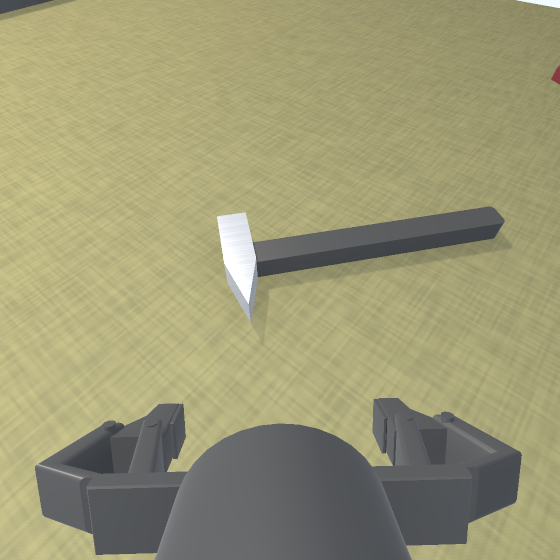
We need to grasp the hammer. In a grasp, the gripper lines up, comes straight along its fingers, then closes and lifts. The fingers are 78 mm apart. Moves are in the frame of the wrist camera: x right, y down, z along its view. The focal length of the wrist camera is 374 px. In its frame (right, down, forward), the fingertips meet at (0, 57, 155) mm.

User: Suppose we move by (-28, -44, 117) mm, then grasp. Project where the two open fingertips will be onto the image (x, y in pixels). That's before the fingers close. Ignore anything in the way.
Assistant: (187, 299) and (294, 296)

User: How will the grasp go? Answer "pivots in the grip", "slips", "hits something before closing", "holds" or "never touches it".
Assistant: pivots in the grip

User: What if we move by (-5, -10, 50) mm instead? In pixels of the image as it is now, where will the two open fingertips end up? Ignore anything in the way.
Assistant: (198, 368) and (340, 364)

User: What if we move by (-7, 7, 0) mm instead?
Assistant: (168, 437) and (356, 432)

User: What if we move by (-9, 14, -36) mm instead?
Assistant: (129, 506) and (373, 499)

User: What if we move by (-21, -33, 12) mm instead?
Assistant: (144, 336) and (319, 332)
